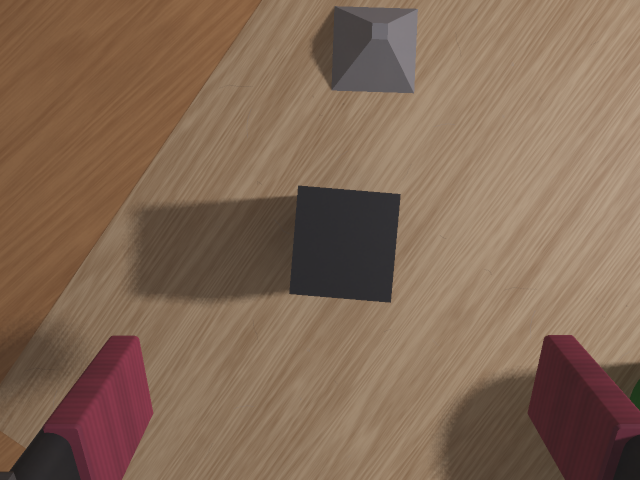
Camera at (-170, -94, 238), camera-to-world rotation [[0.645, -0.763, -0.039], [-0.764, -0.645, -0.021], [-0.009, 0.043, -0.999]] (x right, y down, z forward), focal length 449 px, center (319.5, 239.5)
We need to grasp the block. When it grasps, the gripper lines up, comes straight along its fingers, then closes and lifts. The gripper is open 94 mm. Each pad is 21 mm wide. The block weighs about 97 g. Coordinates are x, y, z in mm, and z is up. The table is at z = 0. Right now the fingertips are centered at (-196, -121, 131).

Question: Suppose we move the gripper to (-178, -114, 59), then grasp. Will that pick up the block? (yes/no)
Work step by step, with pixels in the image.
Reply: Open fingertips: (230, 269) and (465, 269)
Their height above the table: 59 mm
Way in: clear.
The fingers overlap it by 9 mm from their tips.
Width at the pads: 40 mm
Once gripped, the pads press on it head-on.
Weight: about 97 g
Center of mass: (341, 240)
The pads can hold that.
Answer: yes

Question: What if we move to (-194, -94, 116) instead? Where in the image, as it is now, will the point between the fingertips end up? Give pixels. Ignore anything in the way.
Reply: (267, 289)

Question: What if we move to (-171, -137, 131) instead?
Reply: (455, 340)

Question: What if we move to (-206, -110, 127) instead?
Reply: (280, 373)

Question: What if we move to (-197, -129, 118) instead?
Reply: (357, 380)
